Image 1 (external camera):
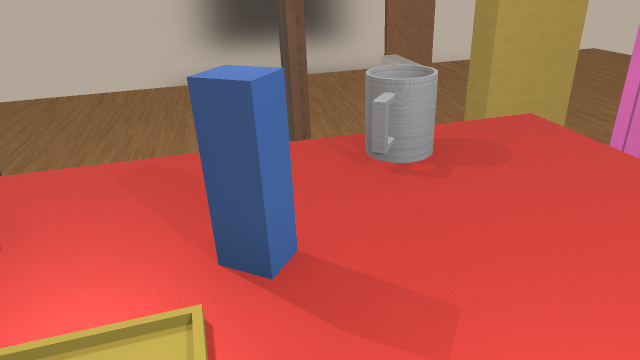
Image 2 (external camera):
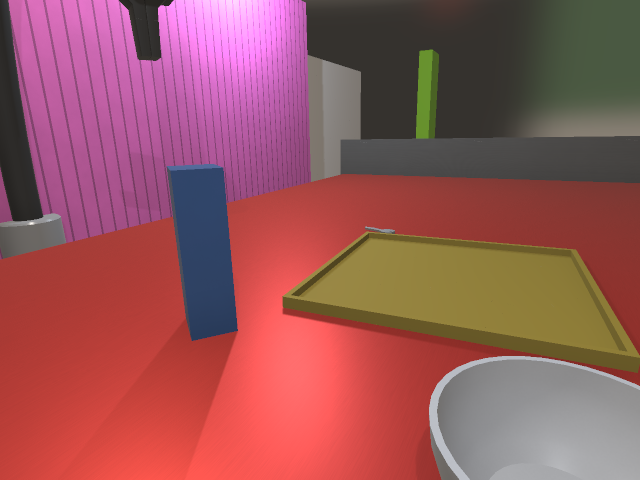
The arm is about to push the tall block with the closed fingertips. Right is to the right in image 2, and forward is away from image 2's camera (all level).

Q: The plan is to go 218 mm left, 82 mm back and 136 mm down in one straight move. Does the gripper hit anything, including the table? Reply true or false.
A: false
